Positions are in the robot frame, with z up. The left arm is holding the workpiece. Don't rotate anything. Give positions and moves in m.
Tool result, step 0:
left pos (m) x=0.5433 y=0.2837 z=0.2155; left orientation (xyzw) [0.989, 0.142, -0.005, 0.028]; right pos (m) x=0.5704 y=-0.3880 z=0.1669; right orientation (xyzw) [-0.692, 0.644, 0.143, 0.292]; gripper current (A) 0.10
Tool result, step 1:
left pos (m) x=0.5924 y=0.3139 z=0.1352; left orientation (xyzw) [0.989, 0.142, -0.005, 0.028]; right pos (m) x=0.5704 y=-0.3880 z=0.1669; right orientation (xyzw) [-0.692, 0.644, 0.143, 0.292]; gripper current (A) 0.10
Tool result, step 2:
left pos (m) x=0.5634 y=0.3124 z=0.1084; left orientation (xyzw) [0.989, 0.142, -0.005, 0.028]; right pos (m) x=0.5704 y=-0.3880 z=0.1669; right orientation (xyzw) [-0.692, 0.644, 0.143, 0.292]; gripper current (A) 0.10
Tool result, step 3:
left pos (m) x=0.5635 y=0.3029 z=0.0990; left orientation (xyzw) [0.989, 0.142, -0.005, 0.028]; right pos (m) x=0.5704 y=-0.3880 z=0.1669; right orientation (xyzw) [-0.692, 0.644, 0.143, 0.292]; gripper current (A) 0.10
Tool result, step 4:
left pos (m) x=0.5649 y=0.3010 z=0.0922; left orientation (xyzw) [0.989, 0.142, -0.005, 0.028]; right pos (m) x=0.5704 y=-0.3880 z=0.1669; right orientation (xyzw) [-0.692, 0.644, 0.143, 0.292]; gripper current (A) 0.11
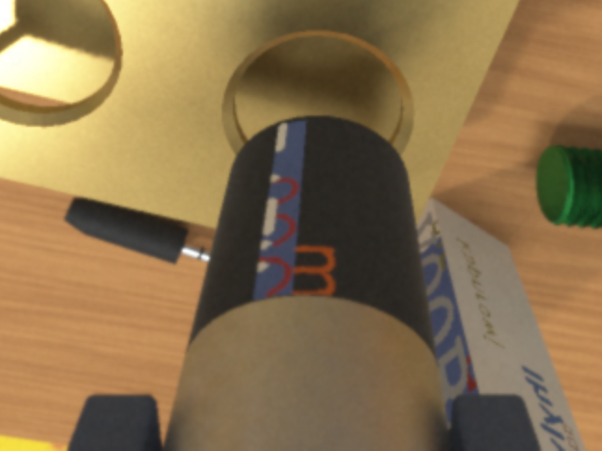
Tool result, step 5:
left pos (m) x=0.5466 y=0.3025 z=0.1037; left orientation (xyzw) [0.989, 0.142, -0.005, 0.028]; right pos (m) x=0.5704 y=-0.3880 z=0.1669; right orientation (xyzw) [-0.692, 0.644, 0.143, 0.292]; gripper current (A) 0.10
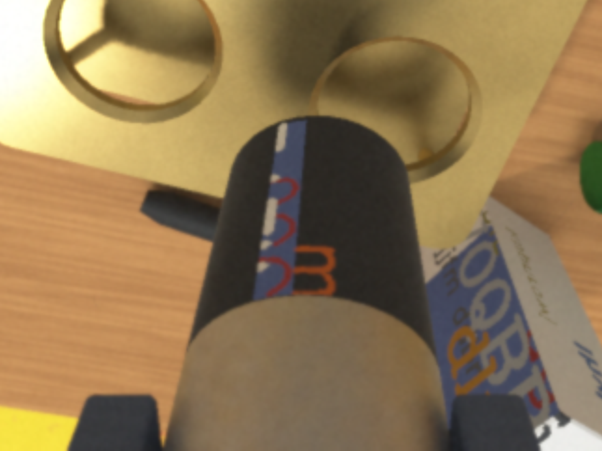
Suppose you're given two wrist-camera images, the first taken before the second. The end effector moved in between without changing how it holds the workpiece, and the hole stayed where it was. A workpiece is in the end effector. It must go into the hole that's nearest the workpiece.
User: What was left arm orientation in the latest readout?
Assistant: [0.989, 0.142, -0.005, 0.028]

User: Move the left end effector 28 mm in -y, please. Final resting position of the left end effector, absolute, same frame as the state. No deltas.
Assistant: x=0.5466 y=0.2745 z=0.1037
